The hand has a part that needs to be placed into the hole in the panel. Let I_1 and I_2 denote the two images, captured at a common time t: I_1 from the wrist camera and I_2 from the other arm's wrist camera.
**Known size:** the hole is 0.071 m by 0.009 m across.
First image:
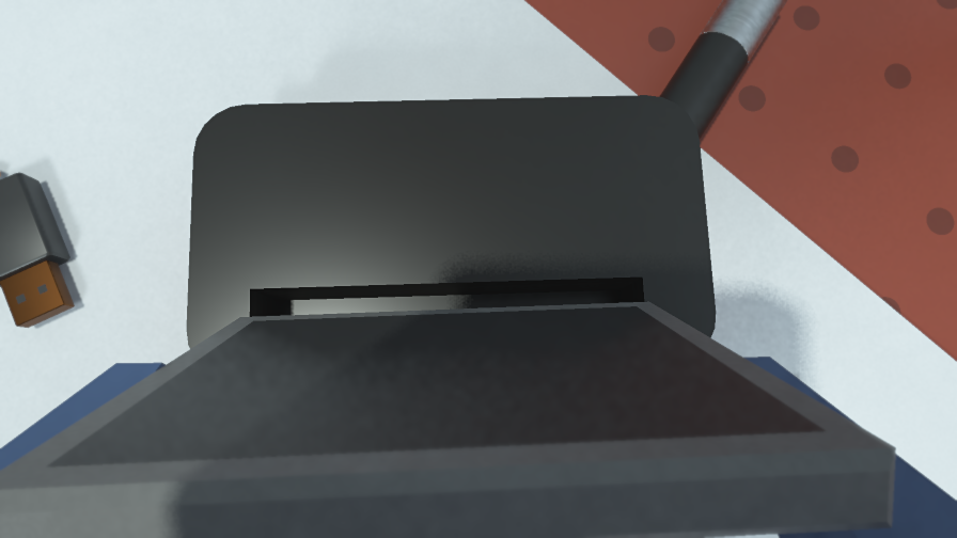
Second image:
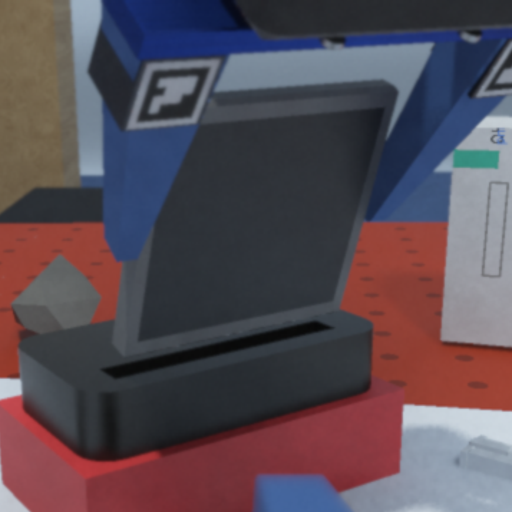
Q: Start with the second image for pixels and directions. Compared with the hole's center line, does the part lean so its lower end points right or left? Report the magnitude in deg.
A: Left, 10°
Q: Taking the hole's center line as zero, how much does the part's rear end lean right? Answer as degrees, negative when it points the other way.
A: 10
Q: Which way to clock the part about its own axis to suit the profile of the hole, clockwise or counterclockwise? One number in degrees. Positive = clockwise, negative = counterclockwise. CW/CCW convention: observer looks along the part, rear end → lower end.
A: 0
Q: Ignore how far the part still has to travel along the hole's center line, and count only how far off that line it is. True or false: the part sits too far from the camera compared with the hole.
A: False
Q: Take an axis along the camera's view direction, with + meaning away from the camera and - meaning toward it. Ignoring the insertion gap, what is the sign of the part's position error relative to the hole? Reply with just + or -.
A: -
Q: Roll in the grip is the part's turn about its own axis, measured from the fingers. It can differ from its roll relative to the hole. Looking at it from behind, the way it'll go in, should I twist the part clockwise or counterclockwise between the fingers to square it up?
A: clockwise
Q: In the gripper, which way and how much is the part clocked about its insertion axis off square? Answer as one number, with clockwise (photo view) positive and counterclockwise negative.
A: -2°
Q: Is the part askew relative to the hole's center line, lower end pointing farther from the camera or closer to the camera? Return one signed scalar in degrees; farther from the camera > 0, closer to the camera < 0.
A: 14
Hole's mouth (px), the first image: [448, 307]
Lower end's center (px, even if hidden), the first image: [447, 326]
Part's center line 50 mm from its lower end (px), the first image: [446, 437]
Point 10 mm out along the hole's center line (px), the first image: [447, 300]
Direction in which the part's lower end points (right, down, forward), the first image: [-0.04, -0.13, 0.99]
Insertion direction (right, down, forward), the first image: [-0.02, 0.17, 0.99]
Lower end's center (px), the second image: [230, 330]
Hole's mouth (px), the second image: [223, 347]
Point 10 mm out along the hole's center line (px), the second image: [222, 312]
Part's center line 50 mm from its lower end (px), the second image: [266, 154]
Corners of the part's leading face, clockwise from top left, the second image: [118, 349], [323, 305], [331, 312], [125, 357]
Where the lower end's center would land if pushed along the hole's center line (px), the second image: [230, 351]
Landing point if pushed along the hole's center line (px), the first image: [448, 329]
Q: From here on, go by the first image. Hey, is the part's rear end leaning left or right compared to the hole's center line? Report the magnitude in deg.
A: Right, 1°
